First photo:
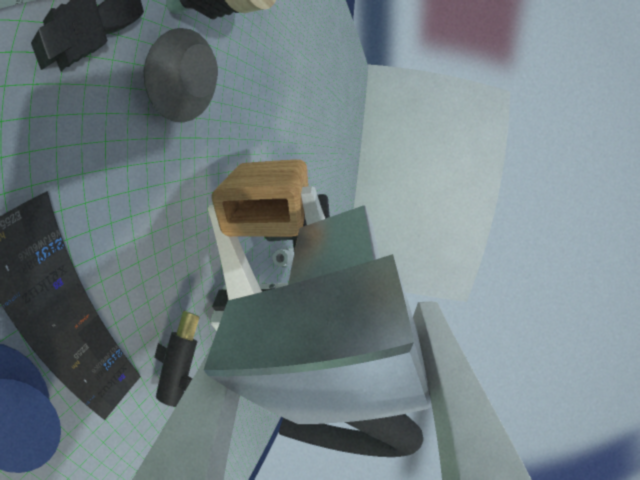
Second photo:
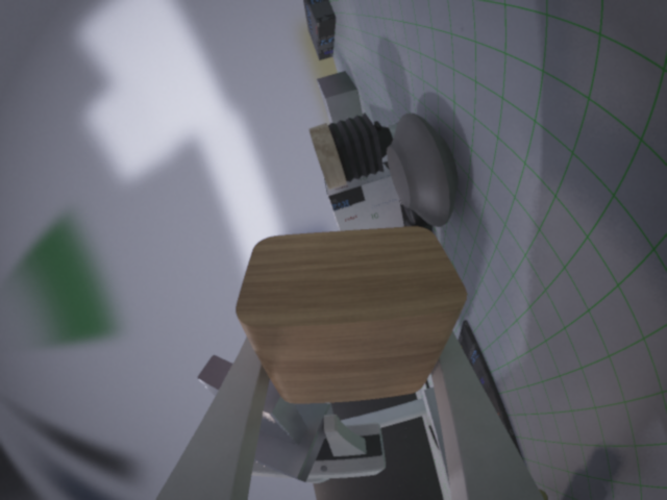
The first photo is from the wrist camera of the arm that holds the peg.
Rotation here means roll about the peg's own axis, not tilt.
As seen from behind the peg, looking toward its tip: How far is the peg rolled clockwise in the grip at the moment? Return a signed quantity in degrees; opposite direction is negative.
-22
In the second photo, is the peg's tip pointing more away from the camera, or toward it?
Toward
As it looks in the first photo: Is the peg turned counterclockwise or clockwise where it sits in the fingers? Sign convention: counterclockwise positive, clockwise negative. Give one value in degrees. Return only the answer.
22
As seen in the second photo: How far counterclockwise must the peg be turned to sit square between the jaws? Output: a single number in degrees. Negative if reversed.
22
